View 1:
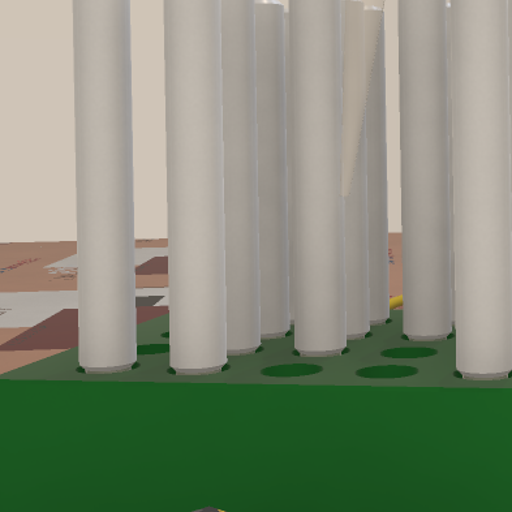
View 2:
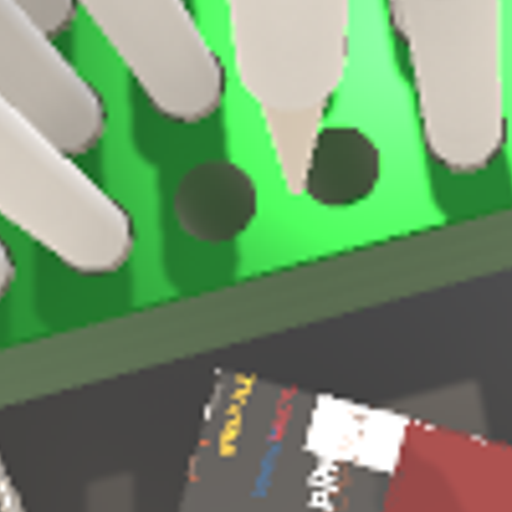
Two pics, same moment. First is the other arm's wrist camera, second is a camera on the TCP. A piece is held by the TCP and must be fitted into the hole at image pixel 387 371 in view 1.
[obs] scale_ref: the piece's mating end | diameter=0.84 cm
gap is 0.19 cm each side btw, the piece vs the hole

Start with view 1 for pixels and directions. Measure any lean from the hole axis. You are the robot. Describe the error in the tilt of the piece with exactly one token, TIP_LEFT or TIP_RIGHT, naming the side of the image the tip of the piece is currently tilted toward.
TIP_LEFT
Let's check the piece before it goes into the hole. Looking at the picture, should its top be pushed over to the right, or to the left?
Left
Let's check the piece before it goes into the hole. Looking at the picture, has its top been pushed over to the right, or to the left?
Right
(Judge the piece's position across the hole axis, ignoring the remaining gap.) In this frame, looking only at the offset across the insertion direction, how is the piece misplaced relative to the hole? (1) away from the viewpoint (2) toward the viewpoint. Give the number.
2
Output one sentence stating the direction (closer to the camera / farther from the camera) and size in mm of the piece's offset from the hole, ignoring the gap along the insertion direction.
The piece is 8.5 mm closer to the camera.
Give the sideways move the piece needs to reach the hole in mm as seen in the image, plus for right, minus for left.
+7.2 mm
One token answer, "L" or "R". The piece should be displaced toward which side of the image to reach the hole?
R
